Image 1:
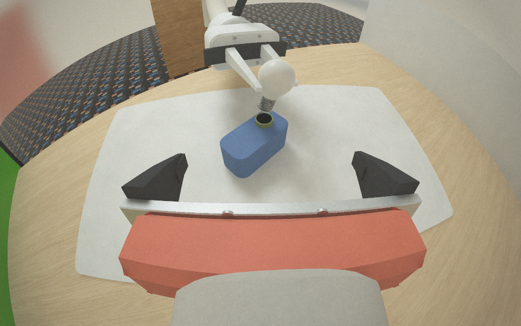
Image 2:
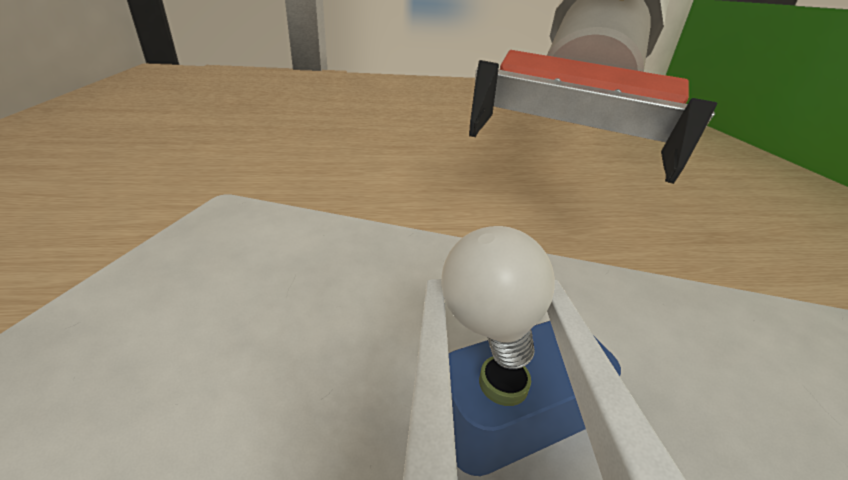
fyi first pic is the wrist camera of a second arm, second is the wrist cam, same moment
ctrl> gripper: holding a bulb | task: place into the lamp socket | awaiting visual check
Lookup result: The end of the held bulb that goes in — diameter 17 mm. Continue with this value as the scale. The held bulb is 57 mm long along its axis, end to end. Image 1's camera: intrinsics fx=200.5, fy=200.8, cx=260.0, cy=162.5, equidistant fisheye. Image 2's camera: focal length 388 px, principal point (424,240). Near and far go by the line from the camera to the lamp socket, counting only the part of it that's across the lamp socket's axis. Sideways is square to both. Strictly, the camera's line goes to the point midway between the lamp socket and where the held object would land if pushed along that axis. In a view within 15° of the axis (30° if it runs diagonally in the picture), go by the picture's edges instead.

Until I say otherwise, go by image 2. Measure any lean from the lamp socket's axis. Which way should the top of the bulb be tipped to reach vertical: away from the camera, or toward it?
away
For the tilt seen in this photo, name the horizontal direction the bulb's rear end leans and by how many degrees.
Left, 17°
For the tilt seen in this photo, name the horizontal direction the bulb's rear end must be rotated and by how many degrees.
Right, 17°
